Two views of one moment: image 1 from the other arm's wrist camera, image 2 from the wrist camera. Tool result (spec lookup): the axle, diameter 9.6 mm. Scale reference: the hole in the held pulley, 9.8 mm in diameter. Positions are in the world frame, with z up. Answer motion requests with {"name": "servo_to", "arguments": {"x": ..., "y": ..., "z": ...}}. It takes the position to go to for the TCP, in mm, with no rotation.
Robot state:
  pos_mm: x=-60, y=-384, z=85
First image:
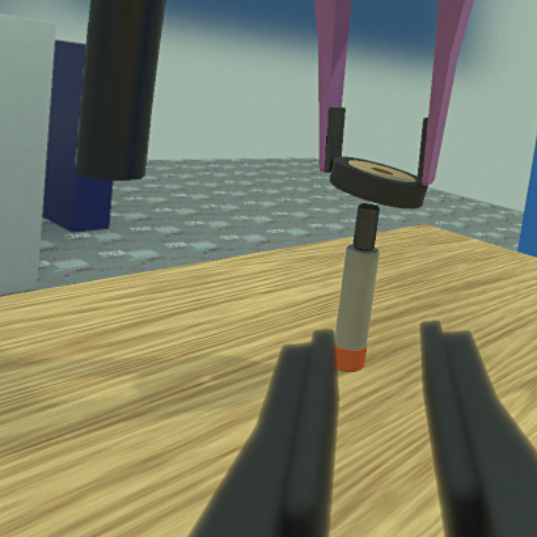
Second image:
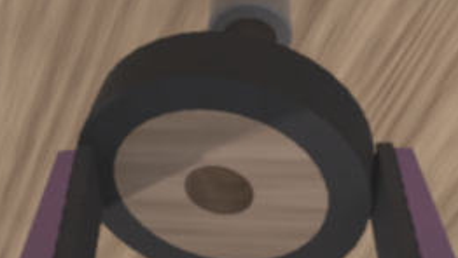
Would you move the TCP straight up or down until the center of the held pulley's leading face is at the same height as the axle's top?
{"name": "servo_to", "arguments": {"x": -60, "y": -384, "z": 79}}
